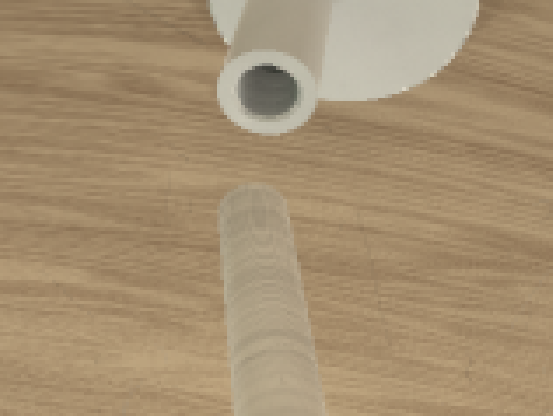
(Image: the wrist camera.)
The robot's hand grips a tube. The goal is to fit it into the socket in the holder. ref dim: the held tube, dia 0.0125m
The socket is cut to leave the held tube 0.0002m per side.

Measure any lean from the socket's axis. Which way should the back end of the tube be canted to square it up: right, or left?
It should be canted left.
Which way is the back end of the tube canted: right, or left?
It's canted right.
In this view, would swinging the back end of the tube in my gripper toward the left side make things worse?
No
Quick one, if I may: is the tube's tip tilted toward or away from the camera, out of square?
Away
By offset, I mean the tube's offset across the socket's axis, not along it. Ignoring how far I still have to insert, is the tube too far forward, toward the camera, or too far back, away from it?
It's too far back.
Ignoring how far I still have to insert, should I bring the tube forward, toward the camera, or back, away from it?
I should bring it forward.
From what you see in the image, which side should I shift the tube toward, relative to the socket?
The left
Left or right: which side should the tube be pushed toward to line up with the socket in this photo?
left
